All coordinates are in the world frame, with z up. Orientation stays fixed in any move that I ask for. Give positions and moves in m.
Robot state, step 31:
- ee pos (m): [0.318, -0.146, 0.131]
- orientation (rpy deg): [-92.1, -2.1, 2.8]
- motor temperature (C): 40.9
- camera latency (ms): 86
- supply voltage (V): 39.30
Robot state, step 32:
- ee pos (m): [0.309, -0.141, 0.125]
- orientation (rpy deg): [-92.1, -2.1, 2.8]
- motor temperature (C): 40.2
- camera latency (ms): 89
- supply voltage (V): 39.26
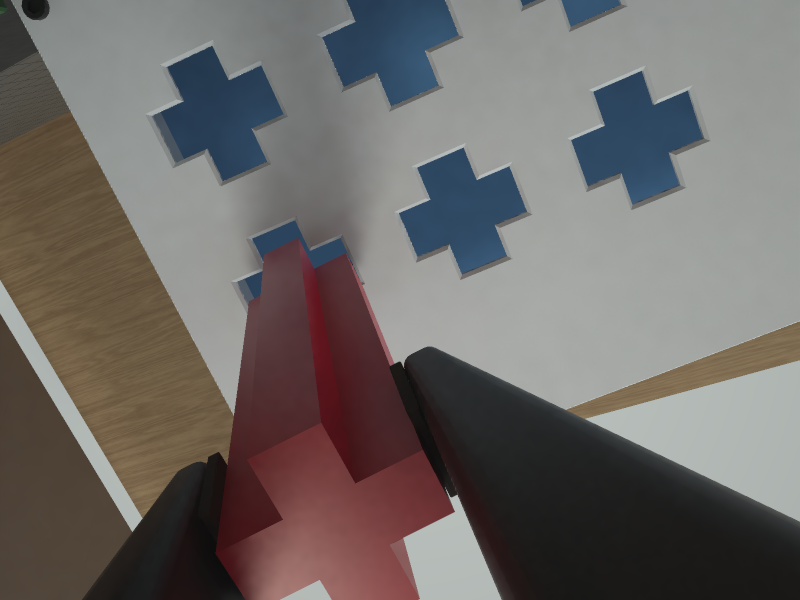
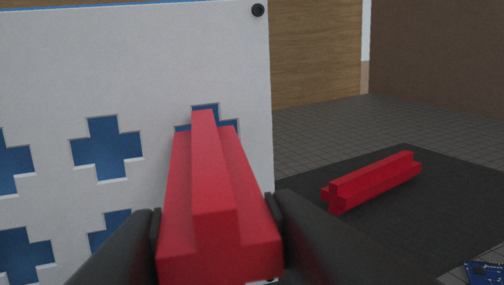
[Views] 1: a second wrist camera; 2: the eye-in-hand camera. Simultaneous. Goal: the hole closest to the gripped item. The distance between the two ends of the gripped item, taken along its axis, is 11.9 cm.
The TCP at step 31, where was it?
[0.318, -0.146, 0.131]
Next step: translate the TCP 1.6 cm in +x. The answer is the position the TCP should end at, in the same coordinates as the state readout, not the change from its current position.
[0.325, -0.141, 0.125]
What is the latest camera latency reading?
89 ms
